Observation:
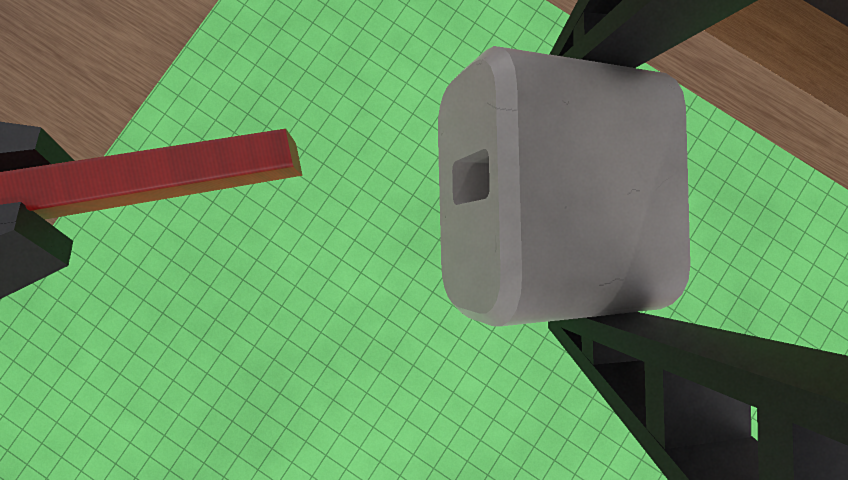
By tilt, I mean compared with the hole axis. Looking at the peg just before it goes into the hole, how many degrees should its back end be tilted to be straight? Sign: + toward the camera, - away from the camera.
+11°
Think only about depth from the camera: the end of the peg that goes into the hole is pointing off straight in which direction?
Toward the camera
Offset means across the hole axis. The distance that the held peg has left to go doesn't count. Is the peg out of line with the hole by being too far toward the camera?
No
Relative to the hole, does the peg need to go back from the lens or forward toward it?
Forward toward the lens, 11.9 mm.
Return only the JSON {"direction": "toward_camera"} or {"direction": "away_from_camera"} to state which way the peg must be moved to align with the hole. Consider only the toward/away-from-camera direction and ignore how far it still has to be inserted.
{"direction": "toward_camera"}
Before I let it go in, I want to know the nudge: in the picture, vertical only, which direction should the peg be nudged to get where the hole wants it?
Down
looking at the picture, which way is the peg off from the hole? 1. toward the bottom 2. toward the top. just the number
2
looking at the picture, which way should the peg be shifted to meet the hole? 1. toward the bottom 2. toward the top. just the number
1
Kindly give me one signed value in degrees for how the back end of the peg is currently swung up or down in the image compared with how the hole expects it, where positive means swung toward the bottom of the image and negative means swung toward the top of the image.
+12°
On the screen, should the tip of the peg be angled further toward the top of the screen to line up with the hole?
No
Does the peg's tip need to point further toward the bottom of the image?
Yes
